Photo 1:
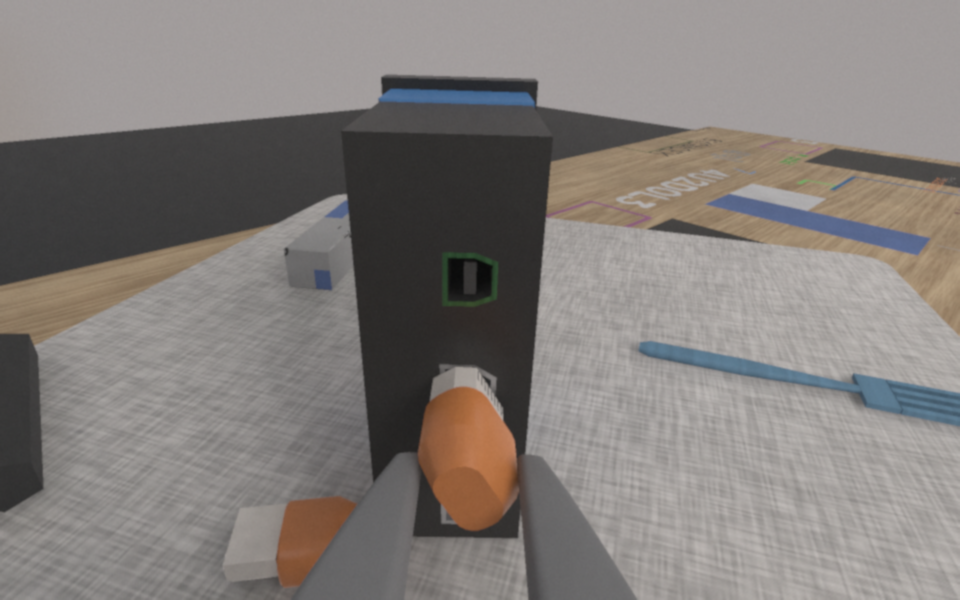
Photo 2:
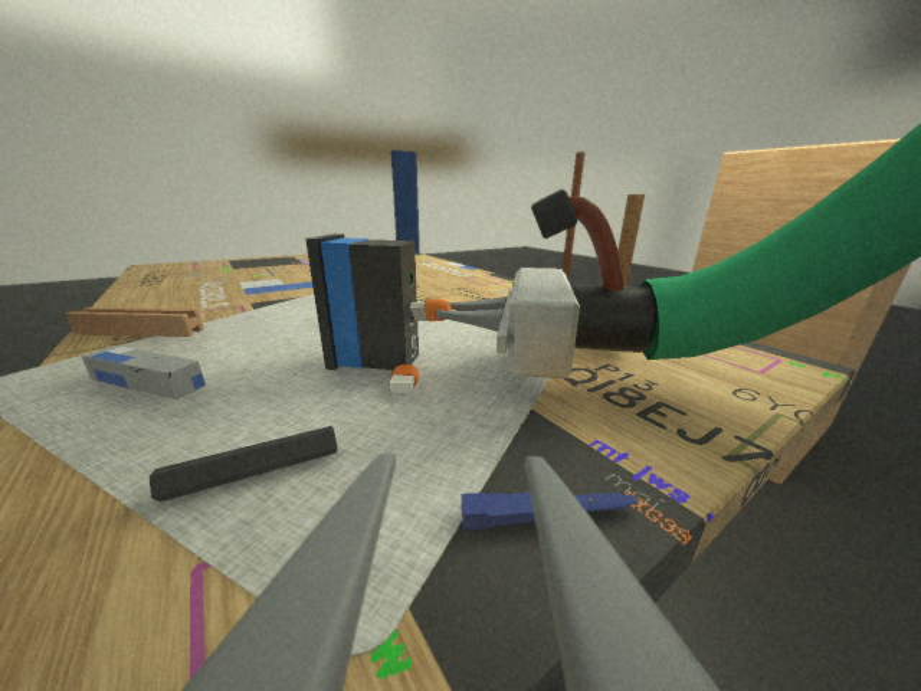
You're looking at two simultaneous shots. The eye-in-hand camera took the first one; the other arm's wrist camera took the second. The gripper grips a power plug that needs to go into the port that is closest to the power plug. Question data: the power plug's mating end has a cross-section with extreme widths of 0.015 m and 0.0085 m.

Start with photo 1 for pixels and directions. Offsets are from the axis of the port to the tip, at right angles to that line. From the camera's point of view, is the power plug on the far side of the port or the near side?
The near side

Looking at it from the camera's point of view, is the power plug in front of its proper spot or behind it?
front

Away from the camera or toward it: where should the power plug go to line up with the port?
Away from it

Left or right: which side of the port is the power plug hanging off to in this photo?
right

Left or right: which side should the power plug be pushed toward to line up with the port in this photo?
left

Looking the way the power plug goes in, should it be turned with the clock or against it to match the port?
With it

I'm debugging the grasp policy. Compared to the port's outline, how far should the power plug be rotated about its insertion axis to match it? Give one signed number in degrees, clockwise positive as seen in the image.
31°

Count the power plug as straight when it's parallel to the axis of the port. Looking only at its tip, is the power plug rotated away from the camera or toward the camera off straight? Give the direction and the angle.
Away from the camera, 6°

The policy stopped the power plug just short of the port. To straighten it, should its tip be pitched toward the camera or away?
Its tip should be pitched toward the camera.

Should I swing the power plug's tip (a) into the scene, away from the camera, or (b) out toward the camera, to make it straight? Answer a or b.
b
